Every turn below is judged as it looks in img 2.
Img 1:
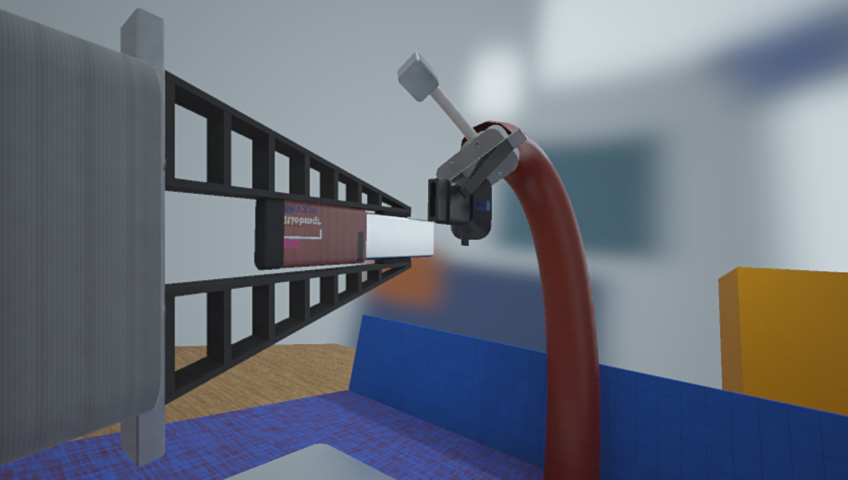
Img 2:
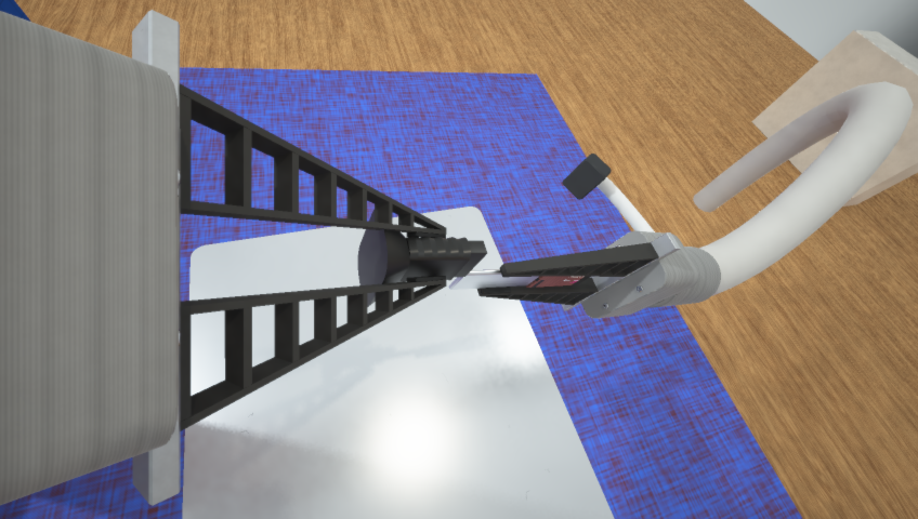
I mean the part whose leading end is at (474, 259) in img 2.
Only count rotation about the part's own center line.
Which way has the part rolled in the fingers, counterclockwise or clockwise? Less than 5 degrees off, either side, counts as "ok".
Counterclockwise
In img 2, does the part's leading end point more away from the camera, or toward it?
Away
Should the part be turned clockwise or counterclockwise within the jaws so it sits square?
Clockwise
